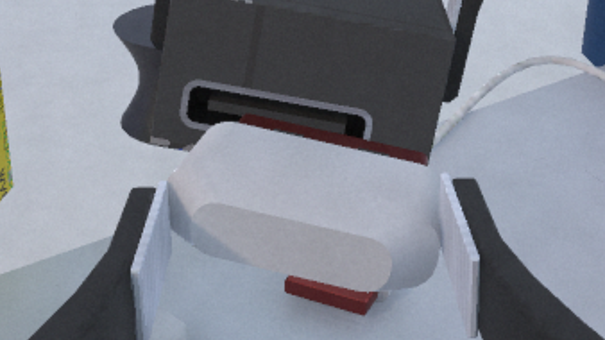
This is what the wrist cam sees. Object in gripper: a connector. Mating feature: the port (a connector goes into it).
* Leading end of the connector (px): (332, 149)
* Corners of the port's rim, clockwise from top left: (190, 84), (367, 116), (360, 152), (185, 120)
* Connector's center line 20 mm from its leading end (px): (311, 198)
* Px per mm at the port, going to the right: 5.9
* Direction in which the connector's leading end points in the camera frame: [0.12, -0.25, 0.96]
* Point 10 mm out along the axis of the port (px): (271, 139)
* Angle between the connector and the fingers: 10°
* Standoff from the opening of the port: 15.4 mm
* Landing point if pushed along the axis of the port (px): (334, 116)
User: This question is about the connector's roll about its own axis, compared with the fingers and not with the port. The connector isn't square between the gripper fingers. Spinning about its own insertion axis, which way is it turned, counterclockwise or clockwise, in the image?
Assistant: clockwise
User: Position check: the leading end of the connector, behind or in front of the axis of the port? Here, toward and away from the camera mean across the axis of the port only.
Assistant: In front
